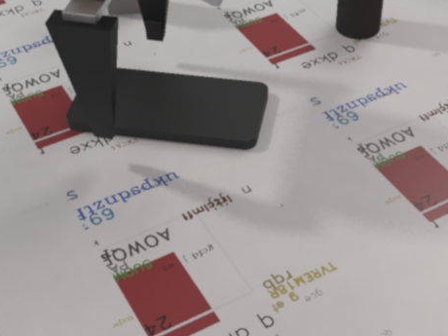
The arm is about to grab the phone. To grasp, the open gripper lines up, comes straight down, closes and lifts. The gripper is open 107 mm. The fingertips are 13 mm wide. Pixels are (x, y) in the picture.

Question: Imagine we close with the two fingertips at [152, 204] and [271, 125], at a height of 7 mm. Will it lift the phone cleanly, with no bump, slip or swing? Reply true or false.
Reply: false
